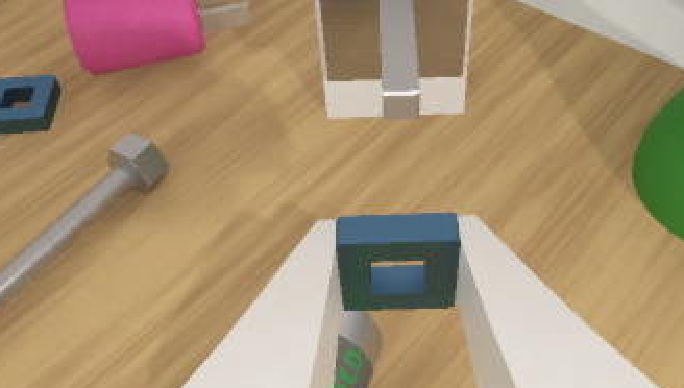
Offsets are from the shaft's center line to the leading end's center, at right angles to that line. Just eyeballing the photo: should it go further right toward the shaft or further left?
It should go further right.
